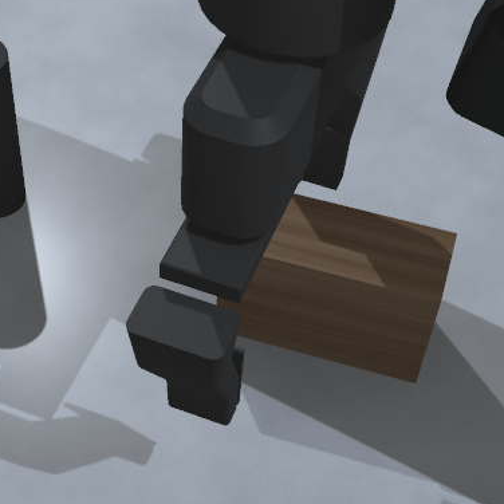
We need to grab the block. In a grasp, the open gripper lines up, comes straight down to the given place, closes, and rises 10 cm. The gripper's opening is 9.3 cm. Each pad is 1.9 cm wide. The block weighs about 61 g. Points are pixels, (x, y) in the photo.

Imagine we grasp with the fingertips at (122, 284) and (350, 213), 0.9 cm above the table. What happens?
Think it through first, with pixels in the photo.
Way in: clear.
The fingers overlap it by 3.6 cm from their tips.
They meet a corner or a slope.
That's too steep for friction to hold.
Answer: It slips out as the fingers close.
